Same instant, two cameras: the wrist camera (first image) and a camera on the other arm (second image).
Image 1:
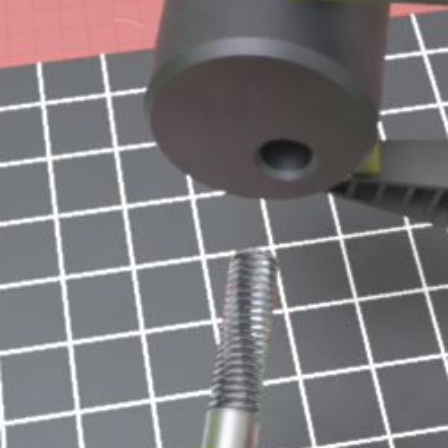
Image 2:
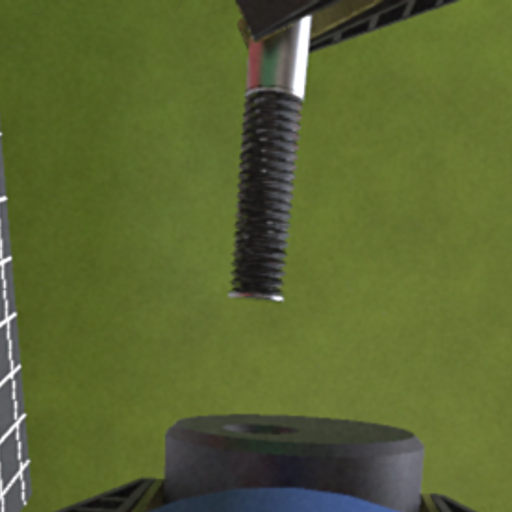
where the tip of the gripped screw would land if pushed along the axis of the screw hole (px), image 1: (268, 164)
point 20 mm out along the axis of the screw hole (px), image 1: (275, 233)
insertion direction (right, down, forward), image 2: [-0.05, 0.99, 0.14]
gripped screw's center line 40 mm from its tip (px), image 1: (233, 419)
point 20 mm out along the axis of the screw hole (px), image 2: (265, 331)
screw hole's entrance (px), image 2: (261, 428)
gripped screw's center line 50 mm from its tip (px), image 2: (279, 42)
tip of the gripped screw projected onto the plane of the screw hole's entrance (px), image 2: (249, 426)
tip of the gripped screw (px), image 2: (255, 299)
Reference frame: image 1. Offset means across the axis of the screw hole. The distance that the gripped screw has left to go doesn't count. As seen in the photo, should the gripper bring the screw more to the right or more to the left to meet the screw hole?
It should bring it more to the right.
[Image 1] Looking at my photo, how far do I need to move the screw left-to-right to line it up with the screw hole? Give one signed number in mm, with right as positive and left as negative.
+4 mm
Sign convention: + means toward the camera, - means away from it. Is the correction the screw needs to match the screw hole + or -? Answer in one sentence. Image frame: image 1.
The correction is +.
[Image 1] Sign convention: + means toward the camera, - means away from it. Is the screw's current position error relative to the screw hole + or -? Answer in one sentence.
The error is -.
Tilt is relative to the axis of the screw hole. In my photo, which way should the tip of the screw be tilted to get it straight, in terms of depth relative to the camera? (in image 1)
Toward the camera
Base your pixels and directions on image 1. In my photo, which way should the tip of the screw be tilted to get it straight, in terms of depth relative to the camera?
Toward the camera
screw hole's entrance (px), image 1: (285, 160)
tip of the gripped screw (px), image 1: (255, 260)
